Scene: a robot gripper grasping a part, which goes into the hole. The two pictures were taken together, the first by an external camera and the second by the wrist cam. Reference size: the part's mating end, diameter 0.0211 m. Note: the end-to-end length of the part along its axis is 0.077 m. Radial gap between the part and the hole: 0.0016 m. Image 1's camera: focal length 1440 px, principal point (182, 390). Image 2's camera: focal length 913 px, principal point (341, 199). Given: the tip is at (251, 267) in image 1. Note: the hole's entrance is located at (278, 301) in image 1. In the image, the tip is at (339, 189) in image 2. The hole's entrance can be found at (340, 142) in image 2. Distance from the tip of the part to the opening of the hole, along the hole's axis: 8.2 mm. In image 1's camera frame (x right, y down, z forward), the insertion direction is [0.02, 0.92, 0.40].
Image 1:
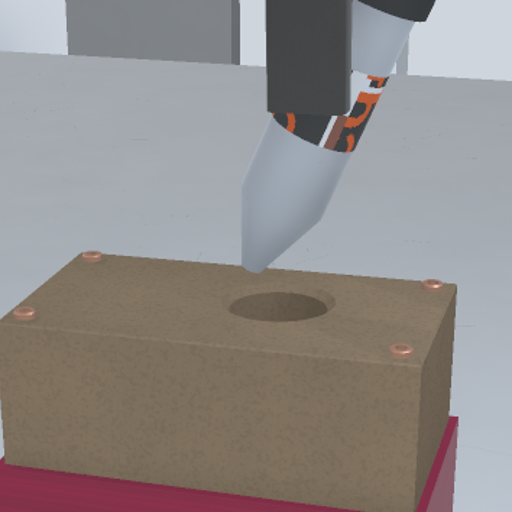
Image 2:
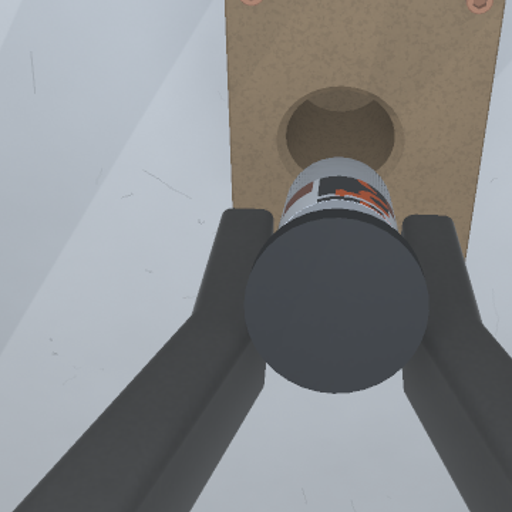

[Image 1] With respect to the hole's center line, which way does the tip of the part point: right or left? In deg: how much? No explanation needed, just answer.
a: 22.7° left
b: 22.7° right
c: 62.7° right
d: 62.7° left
a

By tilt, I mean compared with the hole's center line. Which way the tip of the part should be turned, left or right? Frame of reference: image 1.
It should be turned to the right.

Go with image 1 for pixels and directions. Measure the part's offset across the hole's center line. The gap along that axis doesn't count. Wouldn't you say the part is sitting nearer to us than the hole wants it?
No

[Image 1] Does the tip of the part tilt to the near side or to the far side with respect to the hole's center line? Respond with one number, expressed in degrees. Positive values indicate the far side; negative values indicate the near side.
5.2

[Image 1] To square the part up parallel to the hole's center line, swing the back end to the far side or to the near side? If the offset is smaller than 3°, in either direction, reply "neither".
far side

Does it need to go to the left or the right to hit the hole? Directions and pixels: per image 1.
right

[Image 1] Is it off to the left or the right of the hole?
left
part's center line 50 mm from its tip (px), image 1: (335, 82)
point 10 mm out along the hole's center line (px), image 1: (278, 262)
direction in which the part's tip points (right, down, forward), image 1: [-0.36, 0.81, 0.47]
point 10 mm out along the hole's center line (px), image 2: (340, 167)
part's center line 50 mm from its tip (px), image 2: (337, 253)
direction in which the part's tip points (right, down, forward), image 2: [0.00, -0.22, 0.98]
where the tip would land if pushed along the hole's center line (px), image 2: (339, 168)
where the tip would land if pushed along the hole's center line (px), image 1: (251, 298)
